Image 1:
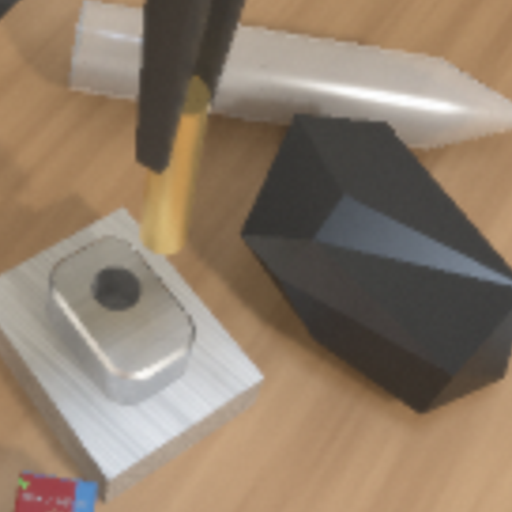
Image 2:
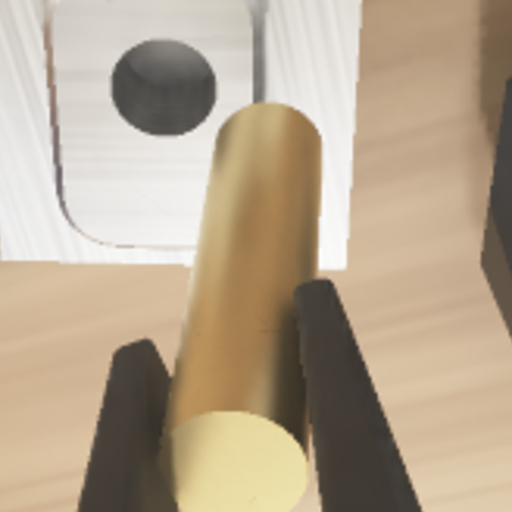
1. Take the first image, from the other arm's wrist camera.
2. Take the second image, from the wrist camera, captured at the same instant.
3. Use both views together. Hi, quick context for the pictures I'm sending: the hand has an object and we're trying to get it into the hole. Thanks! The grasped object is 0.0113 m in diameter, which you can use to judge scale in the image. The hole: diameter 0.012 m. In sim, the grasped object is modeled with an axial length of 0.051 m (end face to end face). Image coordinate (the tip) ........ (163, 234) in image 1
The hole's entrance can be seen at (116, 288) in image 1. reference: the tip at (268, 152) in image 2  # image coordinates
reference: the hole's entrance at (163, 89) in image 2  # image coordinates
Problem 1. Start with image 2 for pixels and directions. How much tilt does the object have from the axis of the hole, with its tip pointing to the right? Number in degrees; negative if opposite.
+1.4

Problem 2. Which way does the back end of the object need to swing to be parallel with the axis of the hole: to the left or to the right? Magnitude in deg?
Right, 1.4°

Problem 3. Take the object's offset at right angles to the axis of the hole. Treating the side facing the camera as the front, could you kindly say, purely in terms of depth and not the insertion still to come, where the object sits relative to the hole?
In front of it

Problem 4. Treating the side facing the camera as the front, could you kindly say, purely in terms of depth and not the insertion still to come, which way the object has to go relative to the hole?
Toward the back
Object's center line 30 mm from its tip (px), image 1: (174, 156)
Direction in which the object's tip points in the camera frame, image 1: [-0.03, 0.67, 0.74]
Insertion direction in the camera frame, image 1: [-0.06, 0.67, 0.74]
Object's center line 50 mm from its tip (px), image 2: (232, 465)
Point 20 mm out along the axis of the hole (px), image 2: (145, 180)
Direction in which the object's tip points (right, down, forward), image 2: [0.15, -0.58, 0.80]
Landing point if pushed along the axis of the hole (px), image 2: (272, 91)
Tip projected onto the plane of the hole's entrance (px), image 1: (157, 265)
